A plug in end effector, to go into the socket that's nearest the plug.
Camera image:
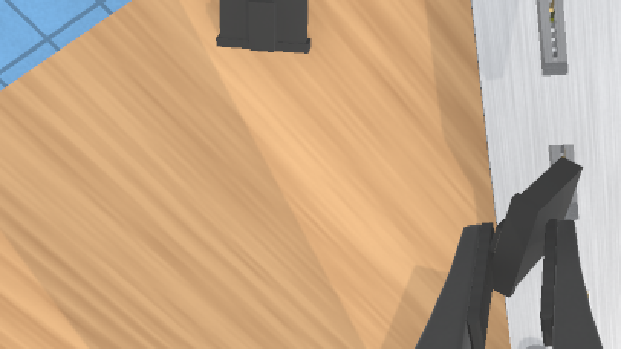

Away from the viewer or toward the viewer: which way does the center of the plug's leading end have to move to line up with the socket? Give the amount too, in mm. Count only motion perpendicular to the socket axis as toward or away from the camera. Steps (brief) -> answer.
Leading end at (560, 198), socket at (563, 183)
Gap along the axis ≈ 18.7 mm
Pushed straight in, it lands at (563, 157)
Its miss has a component of 26.3 px toward the viewer
Scale that way ≈ 4.32 px/mm
Offset = 26.3 / 4.32 = 6.1 mm
Final answer: Away, 6.1 mm
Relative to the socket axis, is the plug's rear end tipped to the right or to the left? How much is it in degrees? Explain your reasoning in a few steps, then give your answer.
Leading end at (560, 198)
20 mm back along its center line: (511, 247)
If it were straight, that would be at (555, 254)
The difference has a component of 44.5 px to the left
At about 6.07 px/mm, that's 44.5 / 6.07 = 7.3 mm
Its rear end leans asin(7.3 / 20) = 21° that way, so its leading end points to the right
Final answer: Left, 21°
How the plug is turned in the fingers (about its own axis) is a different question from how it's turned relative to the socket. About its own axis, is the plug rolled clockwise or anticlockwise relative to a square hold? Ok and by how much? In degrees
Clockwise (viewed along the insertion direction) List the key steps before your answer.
Across its leading end, its midline runs from (549, 193) to (570, 203)
Square in the fingers, that would run from (549, 197) to (571, 199)
So it's rolled about 22° clockwise
Final answer: Clockwise, 22°
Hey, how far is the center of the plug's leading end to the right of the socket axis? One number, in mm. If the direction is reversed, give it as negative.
-0.5
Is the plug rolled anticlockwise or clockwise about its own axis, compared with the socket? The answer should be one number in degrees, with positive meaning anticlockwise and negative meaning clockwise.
-22
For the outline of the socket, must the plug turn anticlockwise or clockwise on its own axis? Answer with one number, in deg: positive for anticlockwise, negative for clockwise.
22
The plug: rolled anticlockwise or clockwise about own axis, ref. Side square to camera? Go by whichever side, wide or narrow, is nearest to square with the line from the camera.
Anticlockwise
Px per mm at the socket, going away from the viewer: 4.3
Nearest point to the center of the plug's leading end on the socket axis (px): (560, 227)
